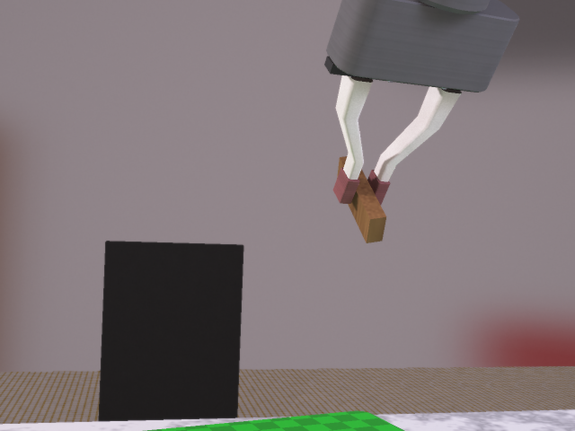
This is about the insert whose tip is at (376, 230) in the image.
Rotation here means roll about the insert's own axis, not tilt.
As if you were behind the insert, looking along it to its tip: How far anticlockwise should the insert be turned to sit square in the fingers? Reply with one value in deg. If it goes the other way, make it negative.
14
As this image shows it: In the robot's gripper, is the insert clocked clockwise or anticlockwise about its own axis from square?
Anticlockwise
